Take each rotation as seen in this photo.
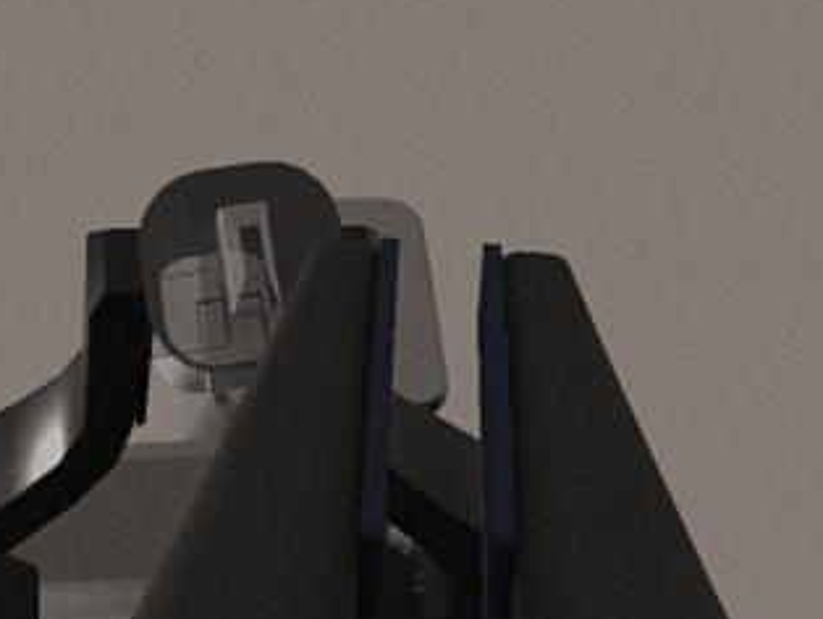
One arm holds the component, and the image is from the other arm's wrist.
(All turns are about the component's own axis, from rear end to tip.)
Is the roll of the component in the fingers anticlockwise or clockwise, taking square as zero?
Anticlockwise

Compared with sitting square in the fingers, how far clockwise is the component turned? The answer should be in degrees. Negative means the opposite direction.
-7
